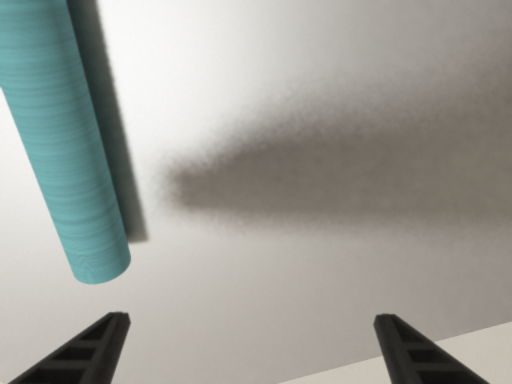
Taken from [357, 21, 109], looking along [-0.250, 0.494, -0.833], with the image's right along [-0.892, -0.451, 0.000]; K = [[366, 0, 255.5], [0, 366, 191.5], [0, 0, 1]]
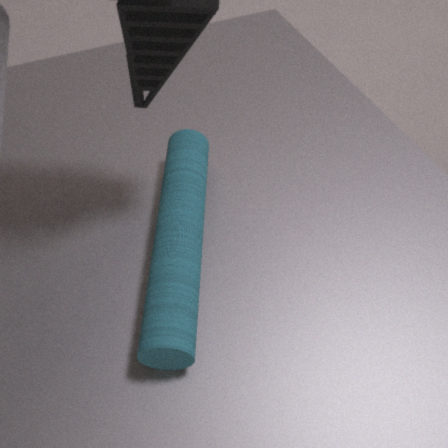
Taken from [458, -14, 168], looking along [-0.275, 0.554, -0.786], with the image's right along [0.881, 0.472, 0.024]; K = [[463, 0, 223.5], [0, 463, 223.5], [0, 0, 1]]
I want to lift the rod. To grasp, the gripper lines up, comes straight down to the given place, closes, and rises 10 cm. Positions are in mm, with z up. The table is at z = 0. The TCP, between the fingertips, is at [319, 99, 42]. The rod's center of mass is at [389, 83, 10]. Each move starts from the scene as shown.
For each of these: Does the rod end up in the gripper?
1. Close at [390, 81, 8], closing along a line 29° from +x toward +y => Yes.
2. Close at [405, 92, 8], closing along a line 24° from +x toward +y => Yes.
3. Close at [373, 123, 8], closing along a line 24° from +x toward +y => Yes.
